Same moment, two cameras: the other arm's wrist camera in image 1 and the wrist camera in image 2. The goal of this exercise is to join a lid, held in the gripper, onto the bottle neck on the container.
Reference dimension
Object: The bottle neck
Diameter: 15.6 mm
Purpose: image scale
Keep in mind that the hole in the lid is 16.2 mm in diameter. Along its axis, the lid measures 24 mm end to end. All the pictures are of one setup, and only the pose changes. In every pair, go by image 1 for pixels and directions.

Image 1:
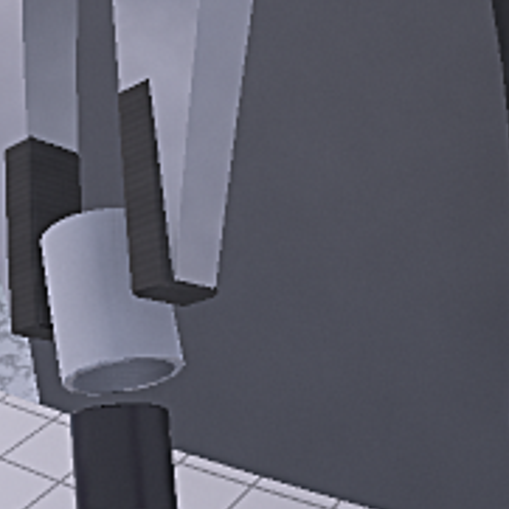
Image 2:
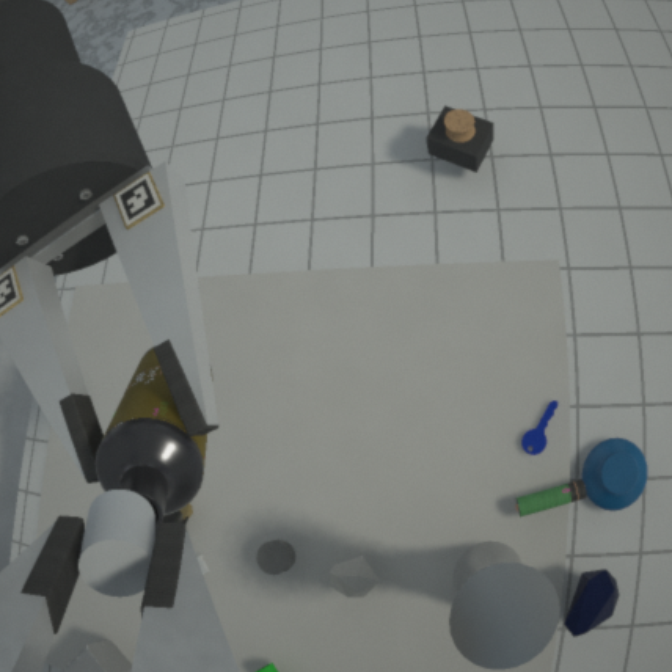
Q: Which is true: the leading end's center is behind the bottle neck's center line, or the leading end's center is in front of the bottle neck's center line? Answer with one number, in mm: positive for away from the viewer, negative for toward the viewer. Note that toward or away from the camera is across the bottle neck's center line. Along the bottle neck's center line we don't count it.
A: -4.1
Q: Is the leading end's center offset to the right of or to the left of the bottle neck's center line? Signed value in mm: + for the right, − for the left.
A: 1.1
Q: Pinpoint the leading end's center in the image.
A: (123, 376)
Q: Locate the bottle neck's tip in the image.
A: (119, 412)
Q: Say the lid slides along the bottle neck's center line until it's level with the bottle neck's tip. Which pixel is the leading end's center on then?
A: (125, 407)

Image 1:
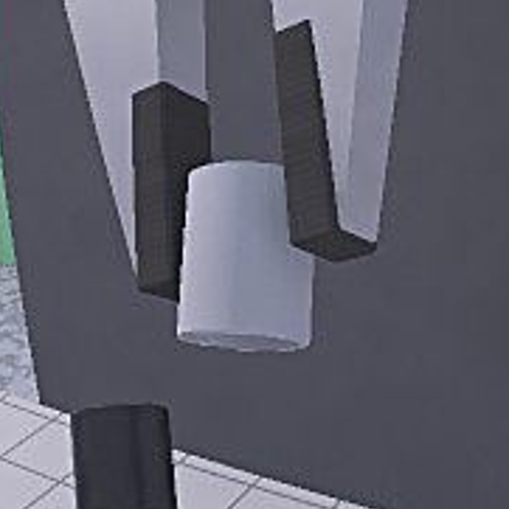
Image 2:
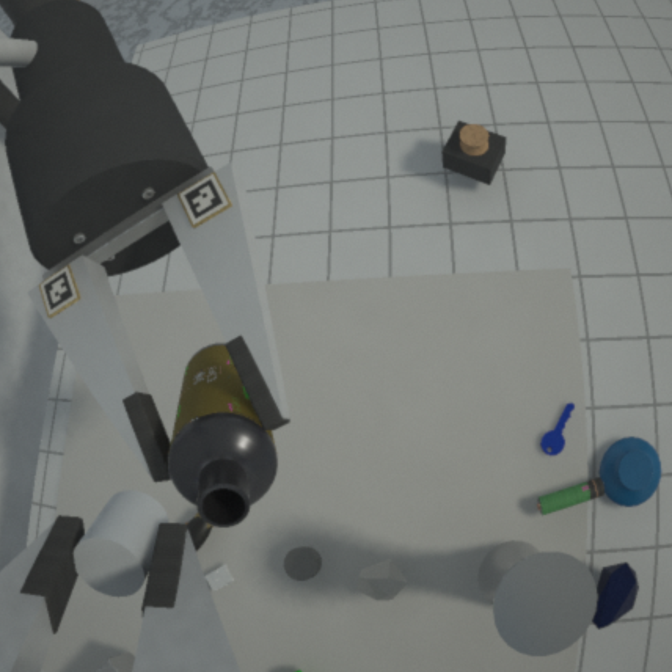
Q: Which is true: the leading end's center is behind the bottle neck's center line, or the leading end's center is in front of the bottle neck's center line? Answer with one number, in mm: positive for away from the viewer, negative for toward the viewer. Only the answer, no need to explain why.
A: -15.1
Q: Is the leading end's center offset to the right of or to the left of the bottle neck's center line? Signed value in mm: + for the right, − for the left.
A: 19.4
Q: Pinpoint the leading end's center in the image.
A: (243, 342)
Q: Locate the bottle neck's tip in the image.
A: (119, 412)
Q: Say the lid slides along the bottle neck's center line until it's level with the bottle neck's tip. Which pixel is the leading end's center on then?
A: (247, 384)
